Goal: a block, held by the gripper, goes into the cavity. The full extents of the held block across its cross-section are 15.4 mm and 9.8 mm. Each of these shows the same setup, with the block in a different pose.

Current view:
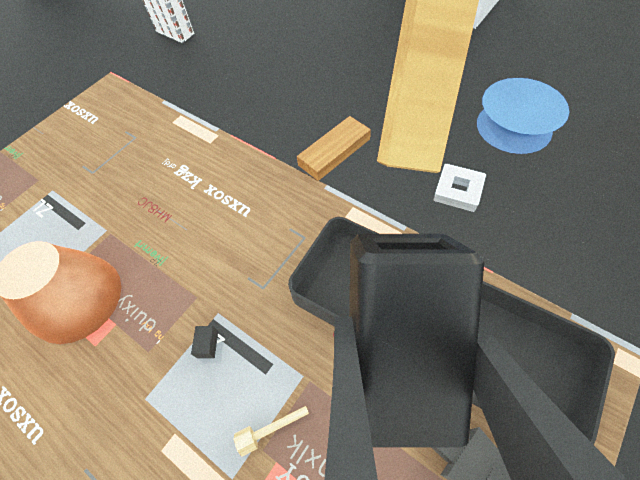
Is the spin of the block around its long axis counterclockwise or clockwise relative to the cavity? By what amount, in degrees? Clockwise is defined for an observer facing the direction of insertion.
7.6 degrees counterclockwise

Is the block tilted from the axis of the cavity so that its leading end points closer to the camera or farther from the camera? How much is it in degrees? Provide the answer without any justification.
3.1 degrees farther

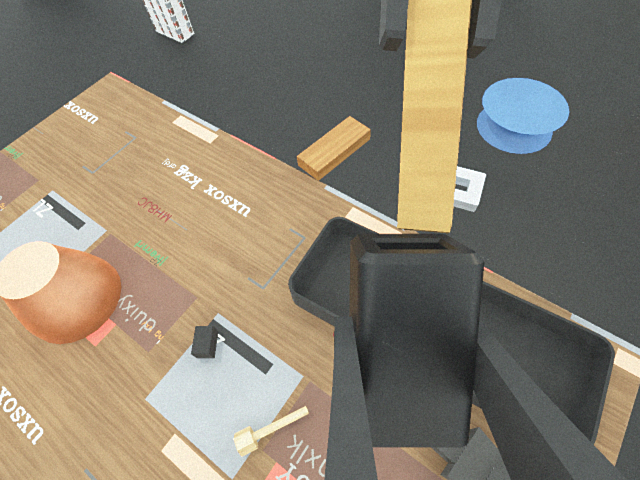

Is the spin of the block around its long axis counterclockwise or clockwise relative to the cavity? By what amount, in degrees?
21.2 degrees clockwise

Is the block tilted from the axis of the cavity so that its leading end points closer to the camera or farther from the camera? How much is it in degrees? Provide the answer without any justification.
5.0 degrees farther

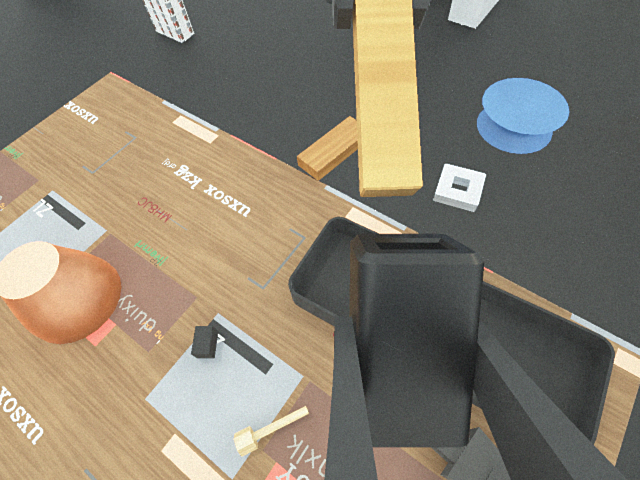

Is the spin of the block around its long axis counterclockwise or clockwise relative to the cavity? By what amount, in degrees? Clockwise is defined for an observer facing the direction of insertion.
0.0 degrees

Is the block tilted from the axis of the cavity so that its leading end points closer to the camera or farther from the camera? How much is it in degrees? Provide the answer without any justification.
16.3 degrees closer

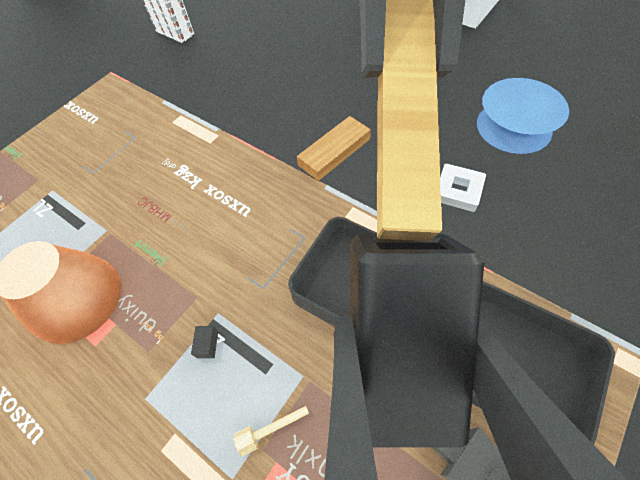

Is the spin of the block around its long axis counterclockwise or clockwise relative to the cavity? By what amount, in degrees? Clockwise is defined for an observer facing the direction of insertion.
0.0 degrees

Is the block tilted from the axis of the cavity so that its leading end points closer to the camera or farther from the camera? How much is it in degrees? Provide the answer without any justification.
25.8 degrees closer

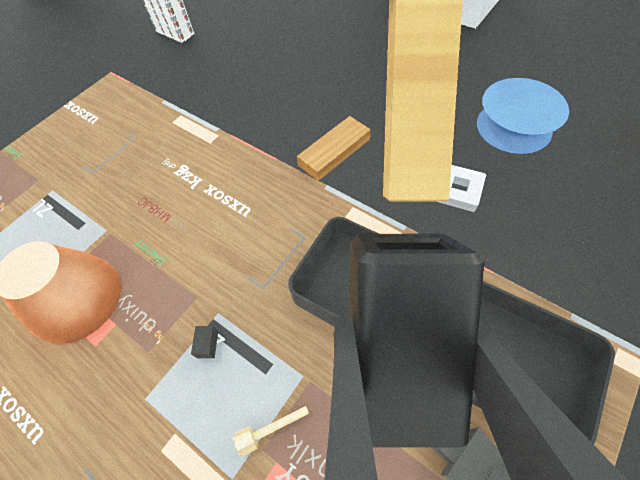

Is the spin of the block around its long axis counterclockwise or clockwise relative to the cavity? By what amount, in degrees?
0.0 degrees

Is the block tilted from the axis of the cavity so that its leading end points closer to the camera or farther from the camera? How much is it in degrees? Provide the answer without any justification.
0.0 degrees

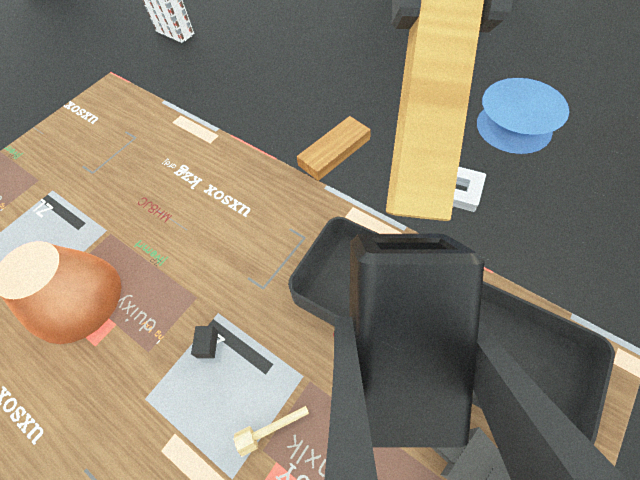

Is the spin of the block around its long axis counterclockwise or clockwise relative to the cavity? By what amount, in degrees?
1.5 degrees counterclockwise

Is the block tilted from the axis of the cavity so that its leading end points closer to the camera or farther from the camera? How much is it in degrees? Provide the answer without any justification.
5.9 degrees closer

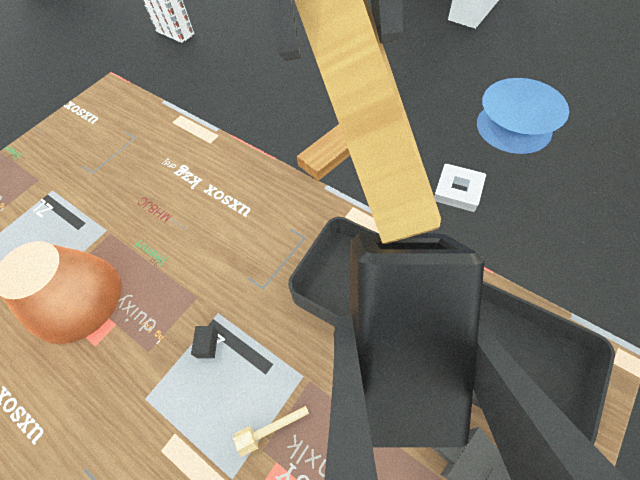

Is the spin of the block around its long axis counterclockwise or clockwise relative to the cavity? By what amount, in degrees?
19.9 degrees clockwise

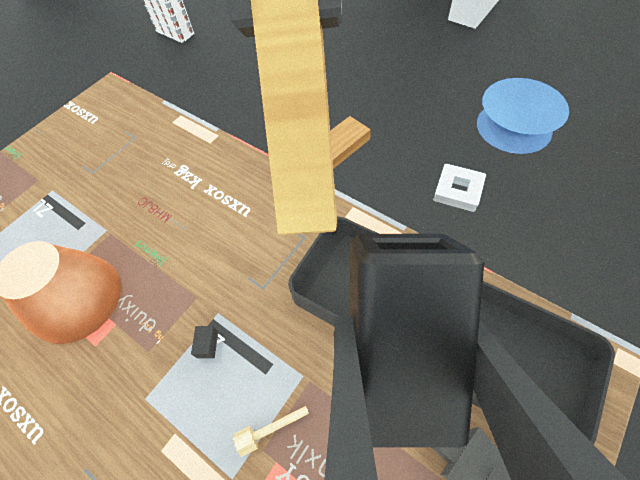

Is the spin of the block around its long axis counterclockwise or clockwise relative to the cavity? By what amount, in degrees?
4.6 degrees clockwise

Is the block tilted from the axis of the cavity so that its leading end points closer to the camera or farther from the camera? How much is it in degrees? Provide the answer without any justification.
3.9 degrees farther
